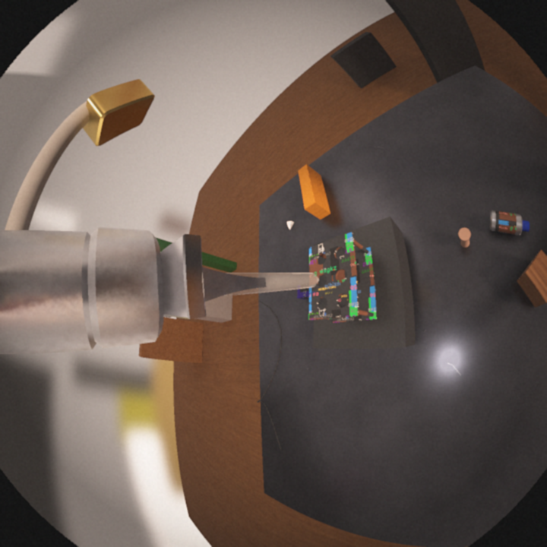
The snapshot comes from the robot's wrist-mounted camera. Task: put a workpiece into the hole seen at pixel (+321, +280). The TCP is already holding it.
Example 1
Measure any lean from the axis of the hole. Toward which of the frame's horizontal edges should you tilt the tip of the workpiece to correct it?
Toward the bottom edge
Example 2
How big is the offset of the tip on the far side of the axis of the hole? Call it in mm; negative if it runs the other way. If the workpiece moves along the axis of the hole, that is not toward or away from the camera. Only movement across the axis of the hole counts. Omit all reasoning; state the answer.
-16.5
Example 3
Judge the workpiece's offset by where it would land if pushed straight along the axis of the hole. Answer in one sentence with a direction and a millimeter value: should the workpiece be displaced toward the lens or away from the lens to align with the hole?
It should be displaced 16.5 mm away from the lens.
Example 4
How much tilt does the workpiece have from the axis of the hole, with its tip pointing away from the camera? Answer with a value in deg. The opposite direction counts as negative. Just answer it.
12
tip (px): [317, 279]
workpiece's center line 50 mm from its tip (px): [286, 281]
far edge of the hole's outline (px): [317, 278]
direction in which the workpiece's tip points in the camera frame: [0.68, 0.00, 0.74]
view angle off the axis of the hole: 40°
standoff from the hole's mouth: 26.3 mm
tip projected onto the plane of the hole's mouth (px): [332, 284]
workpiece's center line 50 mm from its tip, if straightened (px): [281, 266]
